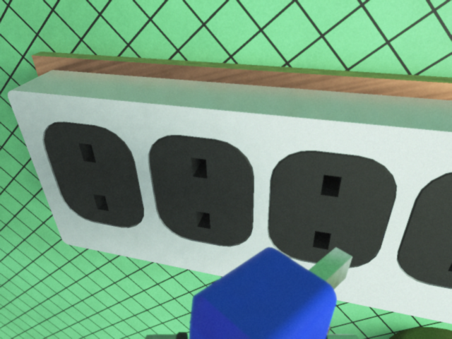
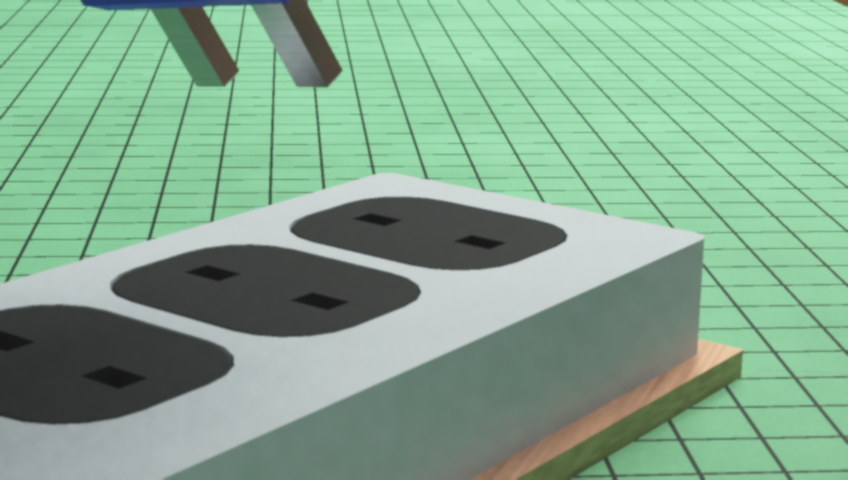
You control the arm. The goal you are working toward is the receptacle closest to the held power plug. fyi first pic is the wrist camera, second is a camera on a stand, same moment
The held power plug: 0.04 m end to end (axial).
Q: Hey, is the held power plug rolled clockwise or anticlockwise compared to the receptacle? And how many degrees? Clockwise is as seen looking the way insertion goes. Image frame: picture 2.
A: 2 degrees clockwise

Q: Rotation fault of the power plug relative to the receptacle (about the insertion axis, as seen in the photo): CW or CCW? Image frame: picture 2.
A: CW

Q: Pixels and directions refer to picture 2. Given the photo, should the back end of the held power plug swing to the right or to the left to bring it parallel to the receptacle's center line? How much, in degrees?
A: 26 degrees right

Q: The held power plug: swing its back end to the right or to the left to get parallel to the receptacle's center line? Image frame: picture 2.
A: Right

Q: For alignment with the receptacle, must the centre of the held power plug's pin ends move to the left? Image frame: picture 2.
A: Yes

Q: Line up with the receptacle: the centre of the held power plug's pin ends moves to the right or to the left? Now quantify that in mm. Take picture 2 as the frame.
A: 1 mm left

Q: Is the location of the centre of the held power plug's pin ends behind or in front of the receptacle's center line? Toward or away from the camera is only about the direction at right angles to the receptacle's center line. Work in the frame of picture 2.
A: Behind

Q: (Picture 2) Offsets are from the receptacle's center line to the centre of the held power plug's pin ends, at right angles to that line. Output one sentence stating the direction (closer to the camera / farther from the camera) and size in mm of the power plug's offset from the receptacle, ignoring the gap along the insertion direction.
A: The power plug is 3 mm farther from the camera.

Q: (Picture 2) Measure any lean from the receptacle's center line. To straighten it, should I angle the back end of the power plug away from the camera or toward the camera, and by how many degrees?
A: Away from the camera, 17 degrees

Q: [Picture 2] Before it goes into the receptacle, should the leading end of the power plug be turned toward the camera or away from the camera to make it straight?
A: toward
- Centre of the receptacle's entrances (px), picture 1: [326, 214]
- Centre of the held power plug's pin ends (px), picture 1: [331, 297]
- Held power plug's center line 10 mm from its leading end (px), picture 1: [308, 320]
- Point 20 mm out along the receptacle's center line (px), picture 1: [322, 263]
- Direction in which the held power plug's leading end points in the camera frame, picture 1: [0.70, -0.28, 0.65]
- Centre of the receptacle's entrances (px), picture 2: [265, 286]
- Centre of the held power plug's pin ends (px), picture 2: [268, 81]
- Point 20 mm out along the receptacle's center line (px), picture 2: [263, 158]
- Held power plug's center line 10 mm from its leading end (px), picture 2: [237, 26]
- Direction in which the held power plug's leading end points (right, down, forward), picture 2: [0.40, 0.75, 0.53]
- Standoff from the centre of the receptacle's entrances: 31 mm
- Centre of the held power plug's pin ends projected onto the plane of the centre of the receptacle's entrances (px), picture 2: [271, 281]
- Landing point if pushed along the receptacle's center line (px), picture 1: [335, 213]

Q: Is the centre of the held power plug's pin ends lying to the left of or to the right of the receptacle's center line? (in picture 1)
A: Right

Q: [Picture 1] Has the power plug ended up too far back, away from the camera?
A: No
